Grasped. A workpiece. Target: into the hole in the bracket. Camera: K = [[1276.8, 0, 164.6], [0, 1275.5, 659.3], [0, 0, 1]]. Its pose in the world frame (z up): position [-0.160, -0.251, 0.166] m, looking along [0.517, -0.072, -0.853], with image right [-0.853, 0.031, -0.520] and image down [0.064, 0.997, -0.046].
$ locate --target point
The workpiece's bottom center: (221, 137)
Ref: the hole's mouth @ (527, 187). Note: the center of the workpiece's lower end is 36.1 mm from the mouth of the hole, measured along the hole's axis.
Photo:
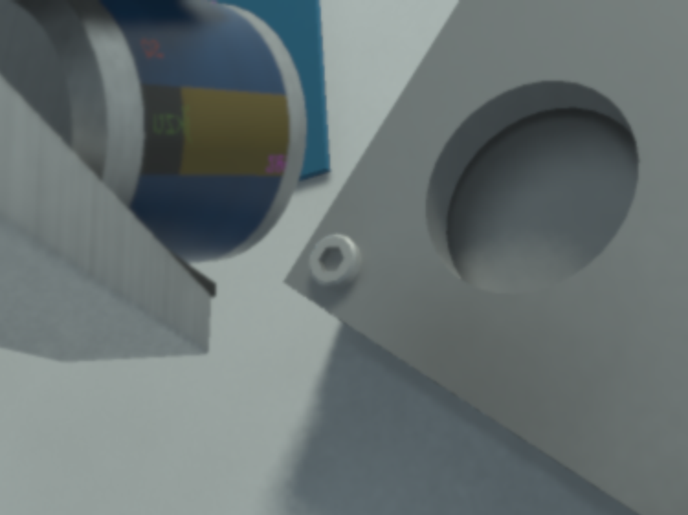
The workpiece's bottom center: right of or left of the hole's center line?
Left
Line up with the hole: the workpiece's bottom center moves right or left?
Right
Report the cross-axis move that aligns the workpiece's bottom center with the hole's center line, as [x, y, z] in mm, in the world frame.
[-21.4, -2.5, 0.0]
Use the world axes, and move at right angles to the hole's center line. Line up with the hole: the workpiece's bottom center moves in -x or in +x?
-x
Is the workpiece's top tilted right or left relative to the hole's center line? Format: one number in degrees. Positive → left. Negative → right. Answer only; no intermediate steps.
12
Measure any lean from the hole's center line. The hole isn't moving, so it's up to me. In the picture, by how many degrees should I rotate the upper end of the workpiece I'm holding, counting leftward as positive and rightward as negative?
-12°
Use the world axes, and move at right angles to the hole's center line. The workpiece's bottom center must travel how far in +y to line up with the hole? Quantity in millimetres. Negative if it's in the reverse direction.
-3
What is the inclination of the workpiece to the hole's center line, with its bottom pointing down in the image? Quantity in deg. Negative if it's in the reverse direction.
-18
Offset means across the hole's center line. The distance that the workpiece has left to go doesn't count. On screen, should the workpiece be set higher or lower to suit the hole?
higher
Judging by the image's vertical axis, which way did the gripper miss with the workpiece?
Down
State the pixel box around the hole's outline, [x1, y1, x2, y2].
[425, 80, 638, 293]
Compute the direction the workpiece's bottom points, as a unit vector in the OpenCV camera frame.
[0.66, -0.26, 0.71]
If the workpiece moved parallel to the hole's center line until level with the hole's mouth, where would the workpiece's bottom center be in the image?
(359, 250)
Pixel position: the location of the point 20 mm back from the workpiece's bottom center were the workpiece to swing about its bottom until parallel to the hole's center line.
(112, 48)
